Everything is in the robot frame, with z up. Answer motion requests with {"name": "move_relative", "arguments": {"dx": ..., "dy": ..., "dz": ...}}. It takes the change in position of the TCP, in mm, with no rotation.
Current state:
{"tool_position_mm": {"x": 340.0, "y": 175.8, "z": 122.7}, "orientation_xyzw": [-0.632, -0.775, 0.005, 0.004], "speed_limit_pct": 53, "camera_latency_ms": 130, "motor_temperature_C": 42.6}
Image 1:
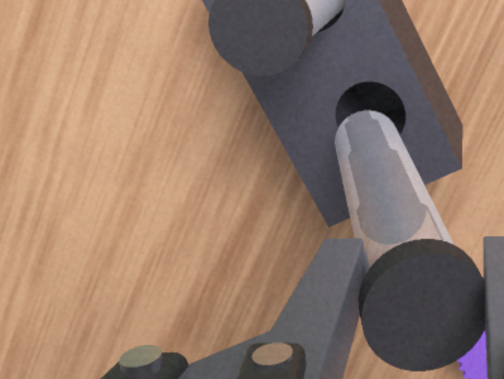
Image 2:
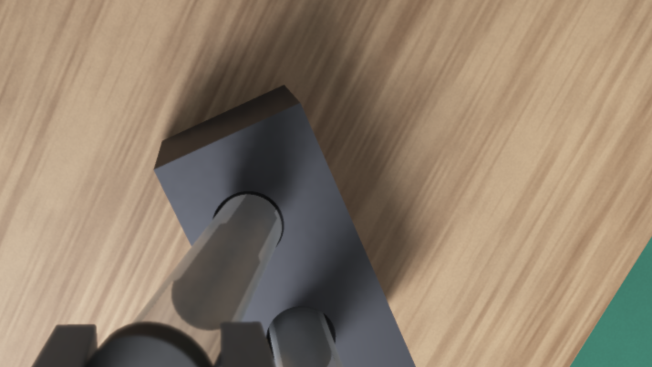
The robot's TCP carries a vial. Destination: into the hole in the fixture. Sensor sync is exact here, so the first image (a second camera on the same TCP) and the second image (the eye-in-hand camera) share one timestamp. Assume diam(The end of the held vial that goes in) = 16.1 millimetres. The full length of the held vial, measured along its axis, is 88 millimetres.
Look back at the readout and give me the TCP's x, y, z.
{"x": 340.0, "y": 175.8, "z": 122.7}
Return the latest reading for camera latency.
130 ms
